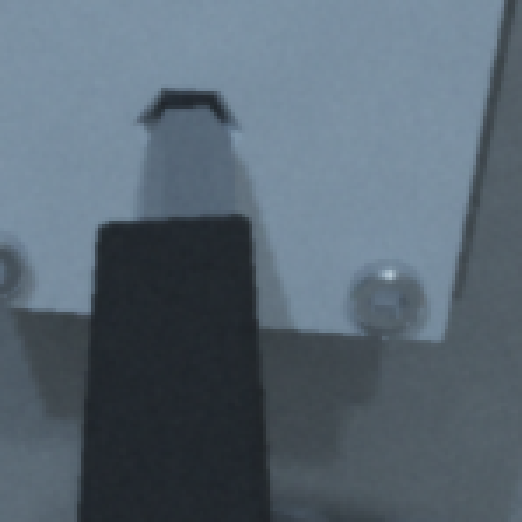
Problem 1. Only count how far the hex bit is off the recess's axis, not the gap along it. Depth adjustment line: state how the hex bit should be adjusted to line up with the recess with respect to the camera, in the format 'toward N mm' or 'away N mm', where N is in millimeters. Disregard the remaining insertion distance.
away 1 mm

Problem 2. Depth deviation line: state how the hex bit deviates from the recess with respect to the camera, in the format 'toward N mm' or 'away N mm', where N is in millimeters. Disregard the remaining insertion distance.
toward 1 mm

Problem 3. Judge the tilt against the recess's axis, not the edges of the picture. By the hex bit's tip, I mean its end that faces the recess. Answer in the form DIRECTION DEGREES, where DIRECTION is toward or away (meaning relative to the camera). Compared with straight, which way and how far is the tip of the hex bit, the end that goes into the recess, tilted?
away 5

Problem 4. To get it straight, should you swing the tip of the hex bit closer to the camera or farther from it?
closer

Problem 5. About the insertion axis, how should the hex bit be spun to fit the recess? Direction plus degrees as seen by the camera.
CW 8°

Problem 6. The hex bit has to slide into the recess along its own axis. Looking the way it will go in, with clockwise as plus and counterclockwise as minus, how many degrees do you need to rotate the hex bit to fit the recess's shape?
+8°

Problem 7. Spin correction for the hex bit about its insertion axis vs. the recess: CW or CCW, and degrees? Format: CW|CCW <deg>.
CW 8
